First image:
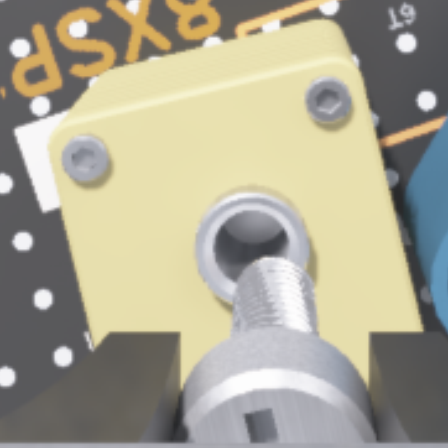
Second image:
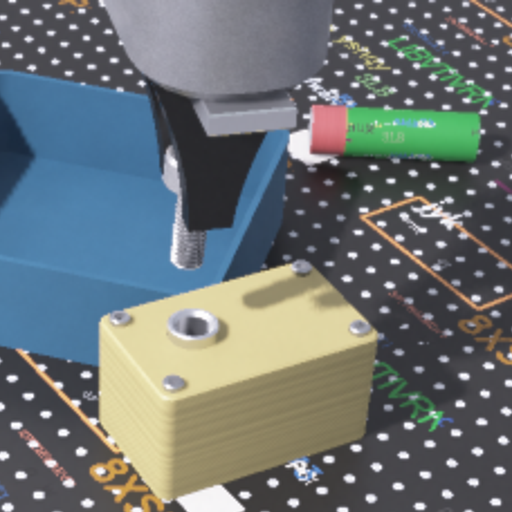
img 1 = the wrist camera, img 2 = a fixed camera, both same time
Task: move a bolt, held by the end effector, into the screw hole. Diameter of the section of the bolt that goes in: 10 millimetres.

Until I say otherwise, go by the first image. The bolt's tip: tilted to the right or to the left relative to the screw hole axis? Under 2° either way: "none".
none

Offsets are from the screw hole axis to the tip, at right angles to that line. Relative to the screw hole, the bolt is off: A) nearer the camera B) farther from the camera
A

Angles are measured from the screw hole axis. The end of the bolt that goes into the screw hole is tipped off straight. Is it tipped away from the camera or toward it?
toward

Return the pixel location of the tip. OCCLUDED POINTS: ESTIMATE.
[274, 295]

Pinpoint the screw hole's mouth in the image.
[251, 251]

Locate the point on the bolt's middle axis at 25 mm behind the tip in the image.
[274, 412]

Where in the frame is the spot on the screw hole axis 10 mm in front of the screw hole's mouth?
[249, 278]

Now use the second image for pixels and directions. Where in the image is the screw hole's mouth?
[193, 323]

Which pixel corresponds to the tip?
[187, 261]

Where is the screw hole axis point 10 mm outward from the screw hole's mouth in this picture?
[194, 295]

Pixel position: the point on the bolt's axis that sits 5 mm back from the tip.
[188, 246]

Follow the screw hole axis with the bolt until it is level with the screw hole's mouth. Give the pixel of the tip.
[184, 317]

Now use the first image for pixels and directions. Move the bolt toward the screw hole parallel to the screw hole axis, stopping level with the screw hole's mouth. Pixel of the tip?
[274, 237]

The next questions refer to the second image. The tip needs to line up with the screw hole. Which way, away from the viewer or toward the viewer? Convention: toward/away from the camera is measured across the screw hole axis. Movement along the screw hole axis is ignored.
toward
